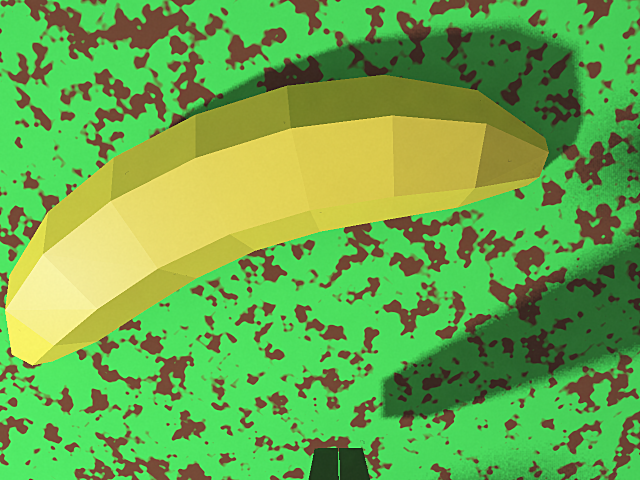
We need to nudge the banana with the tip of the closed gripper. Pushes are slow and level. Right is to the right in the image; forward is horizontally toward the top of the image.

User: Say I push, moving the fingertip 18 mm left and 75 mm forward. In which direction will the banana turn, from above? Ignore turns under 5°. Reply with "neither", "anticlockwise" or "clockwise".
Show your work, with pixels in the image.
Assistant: The push goes from (338, 463) to (254, 140).
In the image, it goes mostly up.
The center of mass is at (236, 204).
The push's line passes right of the center of mass.
Pushing up, right of the center of mass, turns it counterclockwise.
Answer: anticlockwise

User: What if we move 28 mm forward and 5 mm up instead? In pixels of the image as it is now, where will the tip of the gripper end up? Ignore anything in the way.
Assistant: (340, 366)

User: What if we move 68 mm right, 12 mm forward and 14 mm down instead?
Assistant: (607, 390)
